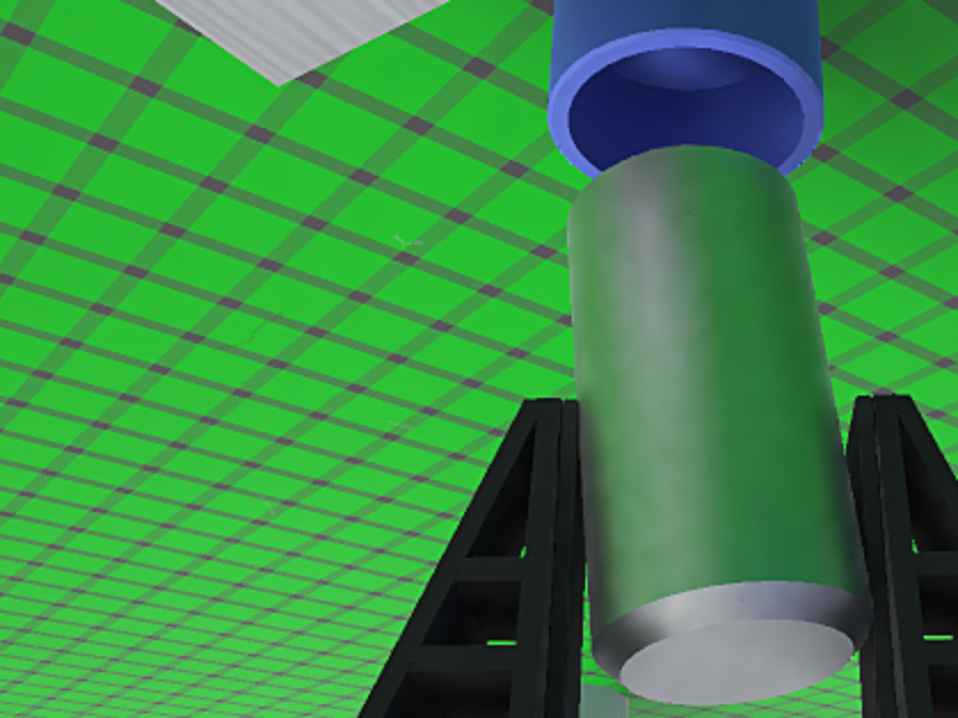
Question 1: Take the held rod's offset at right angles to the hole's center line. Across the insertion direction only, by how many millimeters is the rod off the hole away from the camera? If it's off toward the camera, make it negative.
+2 mm
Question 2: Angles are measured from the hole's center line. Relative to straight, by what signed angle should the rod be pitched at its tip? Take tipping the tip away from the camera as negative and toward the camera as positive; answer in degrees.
+5.0°
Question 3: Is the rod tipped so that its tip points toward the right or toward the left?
Its tip points toward the left.
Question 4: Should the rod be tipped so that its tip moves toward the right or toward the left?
Its tip should move toward the right.
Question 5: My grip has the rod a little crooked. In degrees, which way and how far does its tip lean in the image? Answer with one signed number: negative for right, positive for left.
5.6°
